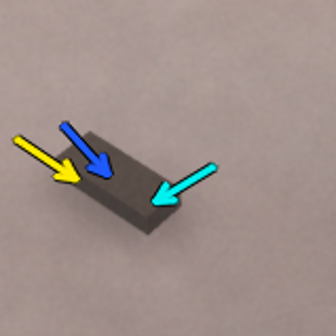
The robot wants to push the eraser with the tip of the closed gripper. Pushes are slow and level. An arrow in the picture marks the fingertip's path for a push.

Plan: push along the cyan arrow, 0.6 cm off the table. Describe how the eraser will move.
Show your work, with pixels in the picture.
The push goes from [213, 167] to [155, 201].
In the picture, it goes mostly left.
The center of mass is at [118, 181].
The push's line passes below the center of mass.
Pushing left, below the center of mass, turns it clockwise.
Answer: It slides, and turns clockwise by about 35° (seen from above).
